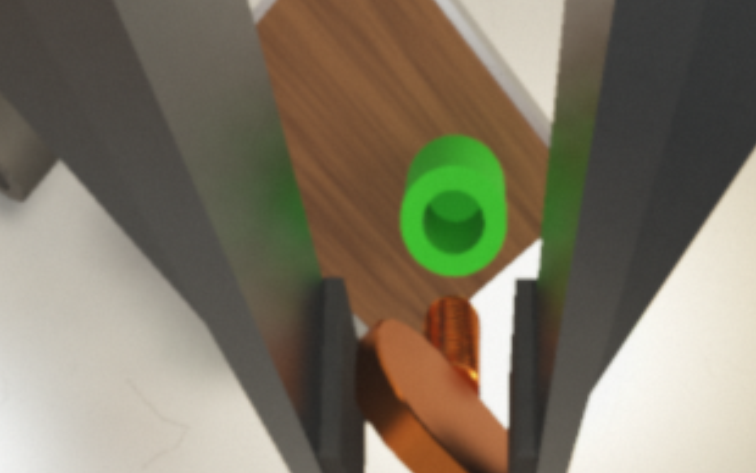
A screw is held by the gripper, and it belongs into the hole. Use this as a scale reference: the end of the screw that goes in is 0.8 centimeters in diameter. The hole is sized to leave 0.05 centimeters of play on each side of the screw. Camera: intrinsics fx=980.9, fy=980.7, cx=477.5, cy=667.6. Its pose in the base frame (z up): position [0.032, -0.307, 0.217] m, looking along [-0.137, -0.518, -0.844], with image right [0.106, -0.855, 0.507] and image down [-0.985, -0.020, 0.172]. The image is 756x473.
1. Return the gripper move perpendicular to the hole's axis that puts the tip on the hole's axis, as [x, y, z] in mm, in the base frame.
[5.7, 2.7, 3.1]
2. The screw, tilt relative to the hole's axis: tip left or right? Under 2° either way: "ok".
ok
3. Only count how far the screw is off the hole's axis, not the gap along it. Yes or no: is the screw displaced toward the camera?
No
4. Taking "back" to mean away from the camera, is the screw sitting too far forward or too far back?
too far back
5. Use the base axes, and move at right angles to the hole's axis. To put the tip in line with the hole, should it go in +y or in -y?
+y
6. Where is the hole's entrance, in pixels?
(453, 223)
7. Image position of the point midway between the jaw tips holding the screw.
(437, 453)
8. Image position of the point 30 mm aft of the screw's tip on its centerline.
(448, 434)
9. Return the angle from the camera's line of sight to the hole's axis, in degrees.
18.5°
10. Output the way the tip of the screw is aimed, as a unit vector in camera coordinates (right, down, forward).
[0.00, -0.68, 0.73]
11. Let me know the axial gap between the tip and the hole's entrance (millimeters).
17.5 mm
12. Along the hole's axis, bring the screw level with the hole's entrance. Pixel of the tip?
(455, 272)
